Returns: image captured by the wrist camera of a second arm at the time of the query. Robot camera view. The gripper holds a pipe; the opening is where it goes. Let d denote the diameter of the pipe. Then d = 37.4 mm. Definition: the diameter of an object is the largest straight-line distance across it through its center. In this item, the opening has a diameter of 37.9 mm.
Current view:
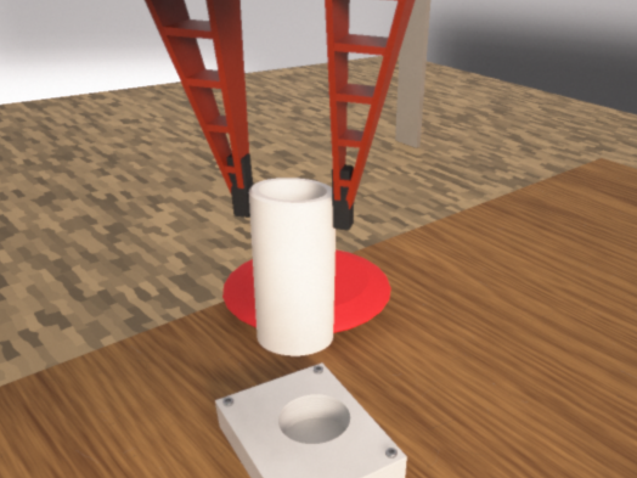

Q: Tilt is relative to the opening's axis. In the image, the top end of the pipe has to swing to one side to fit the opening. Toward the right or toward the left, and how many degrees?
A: Toward the left, 2.5°
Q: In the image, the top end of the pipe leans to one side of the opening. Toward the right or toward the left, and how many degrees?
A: Toward the right, 2.5°
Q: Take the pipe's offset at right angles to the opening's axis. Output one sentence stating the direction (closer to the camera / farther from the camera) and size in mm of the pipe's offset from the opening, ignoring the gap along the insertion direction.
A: The pipe is 14.9 mm farther from the camera.
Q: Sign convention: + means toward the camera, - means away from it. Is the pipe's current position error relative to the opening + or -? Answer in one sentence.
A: The error is -.
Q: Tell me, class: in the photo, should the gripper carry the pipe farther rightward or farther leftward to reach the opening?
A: It should carry it farther rightward.
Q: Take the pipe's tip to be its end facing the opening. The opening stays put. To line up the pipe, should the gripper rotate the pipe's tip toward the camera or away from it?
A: Rotate the tip 4.3° away from the camera.
